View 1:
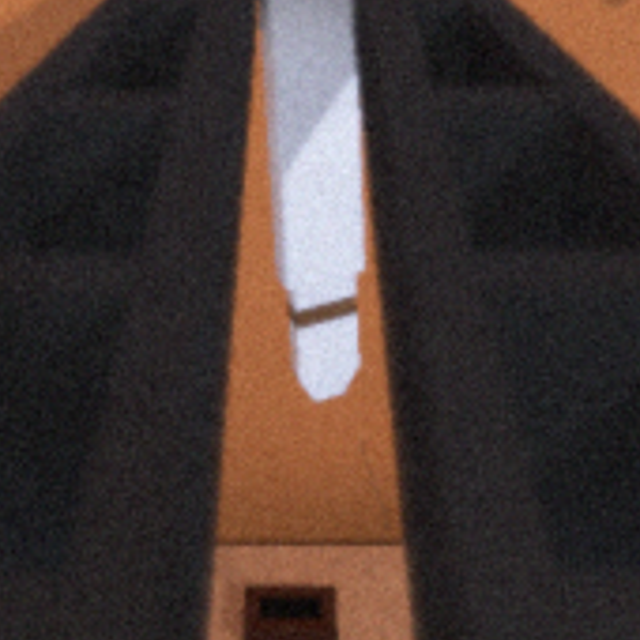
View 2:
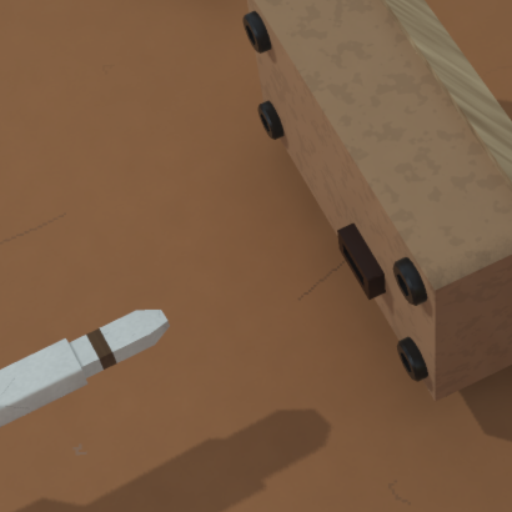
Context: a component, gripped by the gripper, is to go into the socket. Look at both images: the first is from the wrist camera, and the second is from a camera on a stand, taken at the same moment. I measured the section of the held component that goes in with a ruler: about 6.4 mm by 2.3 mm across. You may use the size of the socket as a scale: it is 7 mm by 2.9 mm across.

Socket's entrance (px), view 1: [290, 607]
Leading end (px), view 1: [327, 394]
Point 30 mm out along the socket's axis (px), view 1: [286, 379]
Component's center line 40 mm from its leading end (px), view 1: [308, 36]
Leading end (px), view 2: [165, 317]
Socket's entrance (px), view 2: [353, 265]
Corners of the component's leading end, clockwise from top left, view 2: [160, 309], [167, 320], [169, 326], [162, 314]
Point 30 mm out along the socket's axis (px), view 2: [176, 346]
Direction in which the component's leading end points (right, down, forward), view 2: [0.89, -0.41, 0.22]
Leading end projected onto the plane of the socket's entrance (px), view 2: [340, 237]
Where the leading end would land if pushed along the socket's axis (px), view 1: [328, 623]

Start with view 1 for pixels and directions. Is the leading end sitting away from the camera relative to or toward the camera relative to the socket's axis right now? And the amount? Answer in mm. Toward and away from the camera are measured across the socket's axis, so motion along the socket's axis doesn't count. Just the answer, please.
Toward, 2.1 mm

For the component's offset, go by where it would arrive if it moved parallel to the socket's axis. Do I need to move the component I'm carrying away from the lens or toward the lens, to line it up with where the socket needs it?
I need to move it away from the lens.

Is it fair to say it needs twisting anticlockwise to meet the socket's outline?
No

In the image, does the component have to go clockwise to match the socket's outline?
Yes.

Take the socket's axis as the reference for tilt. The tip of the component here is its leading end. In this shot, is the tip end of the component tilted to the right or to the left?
It's tilted to the right.

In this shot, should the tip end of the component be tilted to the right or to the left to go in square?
It should be tilted to the left.

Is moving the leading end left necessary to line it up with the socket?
Yes

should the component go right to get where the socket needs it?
no

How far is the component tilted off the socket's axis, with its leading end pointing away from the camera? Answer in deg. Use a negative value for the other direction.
1

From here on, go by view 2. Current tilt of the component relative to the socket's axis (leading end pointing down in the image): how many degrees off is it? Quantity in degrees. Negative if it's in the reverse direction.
-1
